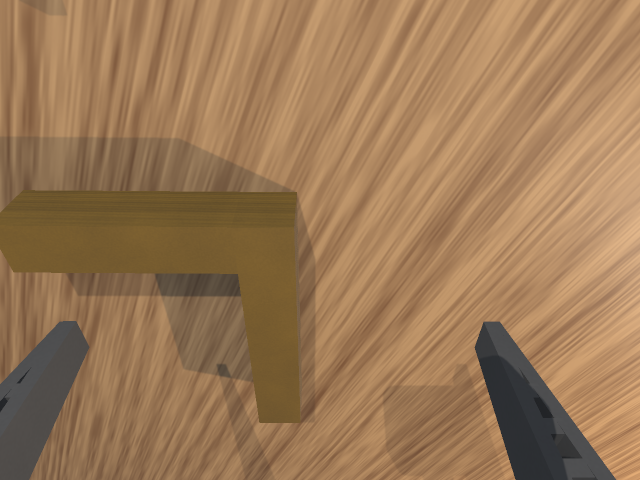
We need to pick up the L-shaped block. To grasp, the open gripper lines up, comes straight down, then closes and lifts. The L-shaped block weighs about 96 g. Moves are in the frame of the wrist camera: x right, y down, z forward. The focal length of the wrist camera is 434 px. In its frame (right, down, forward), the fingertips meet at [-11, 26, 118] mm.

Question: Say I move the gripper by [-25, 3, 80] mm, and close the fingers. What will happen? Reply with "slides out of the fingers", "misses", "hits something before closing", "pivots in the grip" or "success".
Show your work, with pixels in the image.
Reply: Open fingertips: [123, 302] and [360, 303]
Their height above the table: 6 mm
Way in: clear.
The fingers overlap it by 18 mm from their tips.
Width at the pads: 21 mm
Once gripped, the pads press on it head-on.
Weight: about 96 g
Center of mass: [223, 292], 24 mm horizontally from the middle of where it's gripped
The pads can hold that.
Answer: success

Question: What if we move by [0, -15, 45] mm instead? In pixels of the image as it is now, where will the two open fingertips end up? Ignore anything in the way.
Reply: [148, 268] and [435, 269]

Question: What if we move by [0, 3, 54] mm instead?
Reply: [157, 312] and [429, 312]
